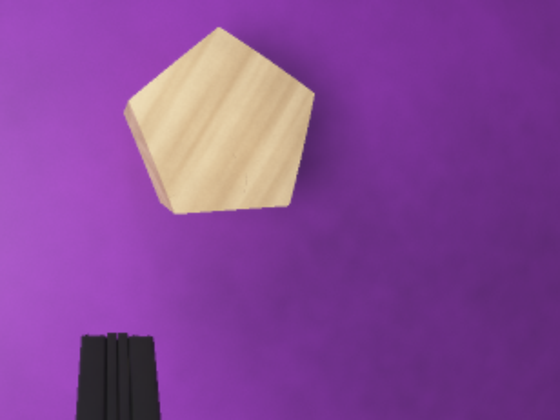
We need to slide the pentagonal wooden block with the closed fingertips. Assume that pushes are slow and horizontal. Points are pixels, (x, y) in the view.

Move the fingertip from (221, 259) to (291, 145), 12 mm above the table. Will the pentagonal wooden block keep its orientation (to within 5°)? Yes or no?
No
